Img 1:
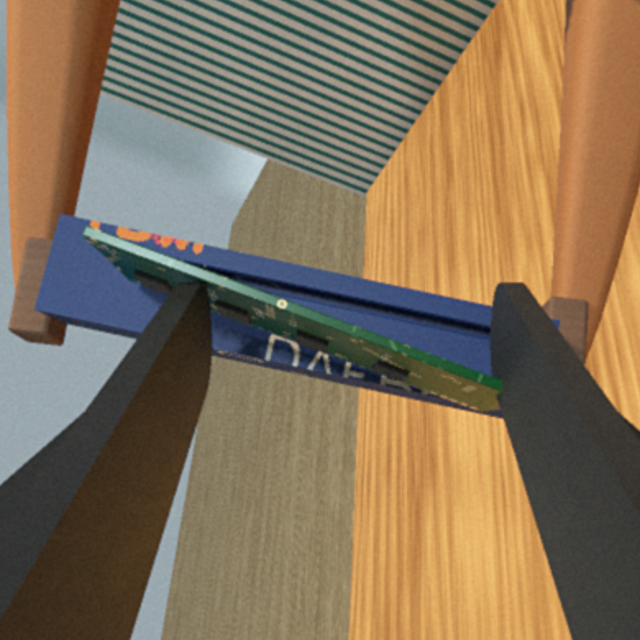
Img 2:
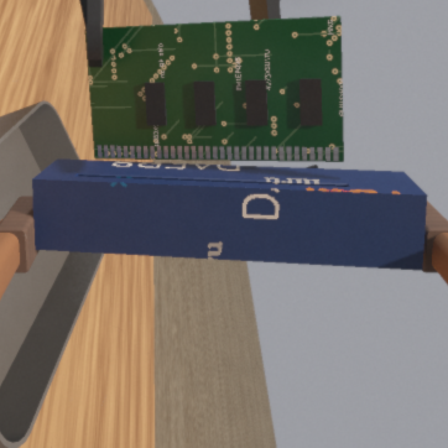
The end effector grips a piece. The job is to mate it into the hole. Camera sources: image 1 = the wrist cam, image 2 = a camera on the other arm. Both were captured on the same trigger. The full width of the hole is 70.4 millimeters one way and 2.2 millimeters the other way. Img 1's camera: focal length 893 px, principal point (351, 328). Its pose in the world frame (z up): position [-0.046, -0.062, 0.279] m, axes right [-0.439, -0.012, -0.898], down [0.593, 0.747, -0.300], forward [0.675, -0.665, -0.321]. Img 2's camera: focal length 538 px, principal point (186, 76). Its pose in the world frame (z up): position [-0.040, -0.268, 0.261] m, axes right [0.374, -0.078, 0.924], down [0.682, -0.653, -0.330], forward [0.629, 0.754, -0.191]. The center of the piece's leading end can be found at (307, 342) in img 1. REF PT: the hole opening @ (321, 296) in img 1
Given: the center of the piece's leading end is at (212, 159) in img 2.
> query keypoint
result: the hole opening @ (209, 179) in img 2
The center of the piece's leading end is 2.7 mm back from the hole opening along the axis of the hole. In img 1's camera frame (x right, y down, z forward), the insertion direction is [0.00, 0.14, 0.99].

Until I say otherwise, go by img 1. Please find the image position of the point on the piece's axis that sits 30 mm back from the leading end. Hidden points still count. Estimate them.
(309, 321)
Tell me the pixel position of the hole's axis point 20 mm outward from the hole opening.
(317, 276)
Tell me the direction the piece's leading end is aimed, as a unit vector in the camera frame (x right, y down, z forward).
[-0.06, 0.12, 0.99]
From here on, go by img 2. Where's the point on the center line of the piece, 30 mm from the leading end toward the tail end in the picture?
(207, 51)
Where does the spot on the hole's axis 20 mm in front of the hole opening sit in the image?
(210, 103)
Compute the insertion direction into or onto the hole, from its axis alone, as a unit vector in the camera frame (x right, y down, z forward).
[-0.01, 0.99, 0.12]
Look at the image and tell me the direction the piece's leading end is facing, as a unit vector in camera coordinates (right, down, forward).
[0.05, 0.99, 0.11]
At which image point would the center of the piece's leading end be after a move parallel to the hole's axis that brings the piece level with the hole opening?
(212, 169)
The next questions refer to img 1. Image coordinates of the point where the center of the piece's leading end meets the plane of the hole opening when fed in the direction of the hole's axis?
(308, 344)
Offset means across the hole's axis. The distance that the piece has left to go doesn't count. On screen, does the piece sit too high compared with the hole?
No
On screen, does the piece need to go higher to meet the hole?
Yes
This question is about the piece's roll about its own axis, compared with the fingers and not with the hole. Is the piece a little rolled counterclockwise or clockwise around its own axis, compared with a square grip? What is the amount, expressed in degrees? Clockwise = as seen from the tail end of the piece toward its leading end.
Clockwise, 20°
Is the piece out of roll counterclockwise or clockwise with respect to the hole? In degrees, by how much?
Clockwise, 8°
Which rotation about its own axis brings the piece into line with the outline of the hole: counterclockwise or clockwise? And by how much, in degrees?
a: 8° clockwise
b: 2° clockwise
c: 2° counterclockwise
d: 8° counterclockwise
d
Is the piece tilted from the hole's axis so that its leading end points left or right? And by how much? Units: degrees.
Left, 3°
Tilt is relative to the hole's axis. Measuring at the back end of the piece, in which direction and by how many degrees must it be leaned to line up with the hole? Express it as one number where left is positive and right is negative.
+3°
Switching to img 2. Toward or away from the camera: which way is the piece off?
Away from the camera
